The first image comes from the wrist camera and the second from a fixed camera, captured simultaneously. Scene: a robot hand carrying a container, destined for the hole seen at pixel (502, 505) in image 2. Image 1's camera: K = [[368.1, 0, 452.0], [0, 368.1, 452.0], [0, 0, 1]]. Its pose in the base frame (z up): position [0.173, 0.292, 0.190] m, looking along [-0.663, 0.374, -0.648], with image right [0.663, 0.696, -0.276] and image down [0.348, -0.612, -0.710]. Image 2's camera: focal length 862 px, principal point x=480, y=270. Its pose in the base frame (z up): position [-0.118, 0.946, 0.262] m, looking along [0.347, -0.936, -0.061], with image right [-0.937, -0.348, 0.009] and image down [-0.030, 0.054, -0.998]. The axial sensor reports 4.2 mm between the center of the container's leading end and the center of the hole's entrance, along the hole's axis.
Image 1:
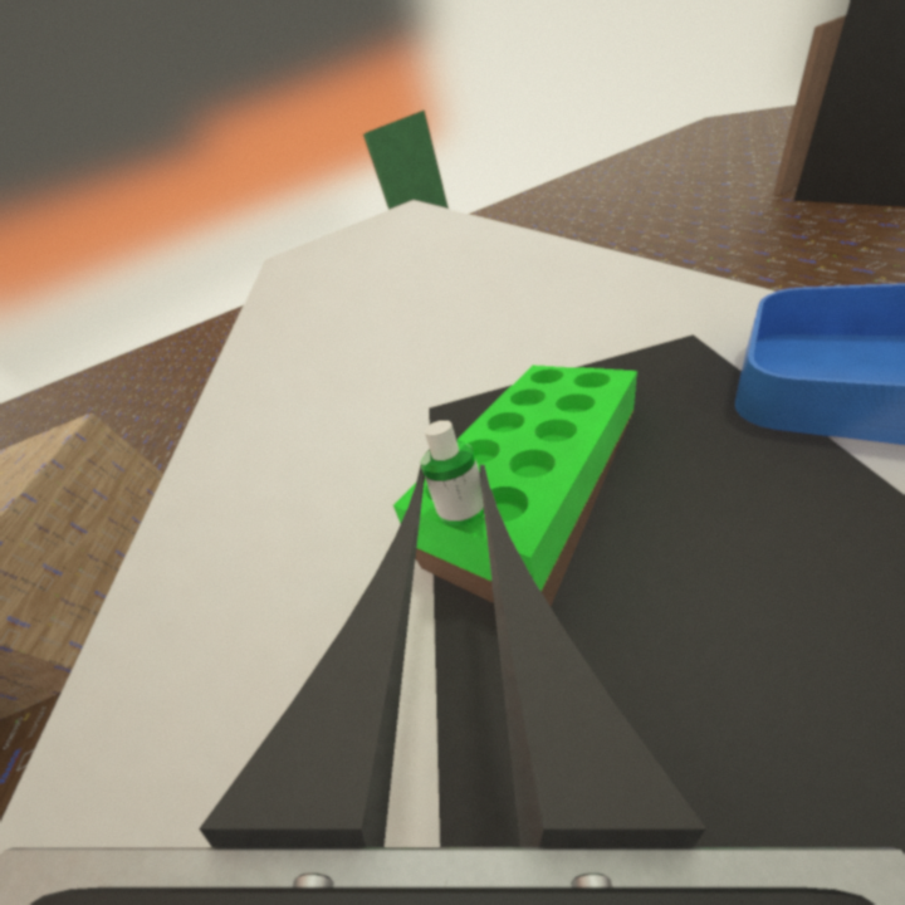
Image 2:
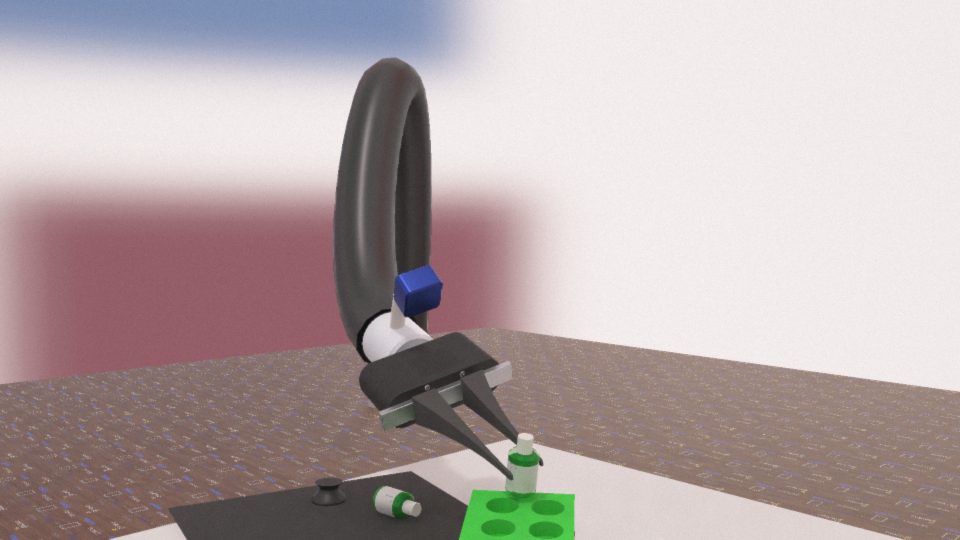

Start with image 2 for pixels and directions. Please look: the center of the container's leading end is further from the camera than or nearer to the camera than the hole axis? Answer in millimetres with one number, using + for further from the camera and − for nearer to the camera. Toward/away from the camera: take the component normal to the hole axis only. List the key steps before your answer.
Image 2: leading end at x=520, y=491, hole at x=502, y=505
Image 1: leading end at x=463, y=511, hole at x=502, y=503
Let g be the gap along the axis, d the offset away from image 2's camera, and s the offset to the right in image 2
s ≈ 13.1 mm
In image 2 it looks 10.1 mm out along the axis: 0.89 g + 0.46 d - 0.01 s = 10.1
In image 1 it looks -1.0 mm out along the axis: 0.72 g - 0.6 d + 0.34 s = -1.0
Solving: g = 4.2 mm, d = 14.1 mm
Final answer: 14.1
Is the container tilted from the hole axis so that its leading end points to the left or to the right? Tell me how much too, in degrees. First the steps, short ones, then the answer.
Leading end at x=520, y=491
30 mm back along its center line: x=523, y=454
If it were straight, that would be at x=520, y=453
The difference has a component of 3.5 px to the right
At about 1.36 px/mm, that's 3.5 / 1.36 = 2.6 mm
Its tail end leans asin(2.6 / 30) = 5° that way, so its leading end points to the left
Final answer: 5 deg left
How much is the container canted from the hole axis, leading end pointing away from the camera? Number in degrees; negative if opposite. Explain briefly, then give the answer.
Leading end at x=520, y=491
30 mm back along its center line: x=523, y=454
If it were straight, that would be at x=520, y=453
The difference has a component of 0.7 px nearer to the camera
At about 0.56 px/mm, that's 0.7 / 0.56 = 1.2 mm
Its tail end leans asin(1.2 / 30) = 2° that way, so its leading end points further from the camera
Final answer: 2
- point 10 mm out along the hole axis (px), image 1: x=500, y=487
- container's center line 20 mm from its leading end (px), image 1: x=452, y=476
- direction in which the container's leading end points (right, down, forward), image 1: [0.25, 0.83, 0.49]
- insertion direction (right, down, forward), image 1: [0.20, 0.80, 0.57]
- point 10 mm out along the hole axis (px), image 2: x=502, y=492
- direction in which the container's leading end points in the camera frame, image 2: [-0.08, 0.97, 0.25]
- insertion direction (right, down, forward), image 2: [0.01, 0.98, 0.20]
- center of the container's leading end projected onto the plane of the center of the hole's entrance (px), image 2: x=520, y=496
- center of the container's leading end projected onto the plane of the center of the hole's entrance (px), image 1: x=465, y=517
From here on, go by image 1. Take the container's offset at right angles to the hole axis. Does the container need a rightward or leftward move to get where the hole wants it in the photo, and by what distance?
Rightward, 18.9 mm
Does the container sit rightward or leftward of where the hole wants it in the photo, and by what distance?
Leftward, 18.9 mm
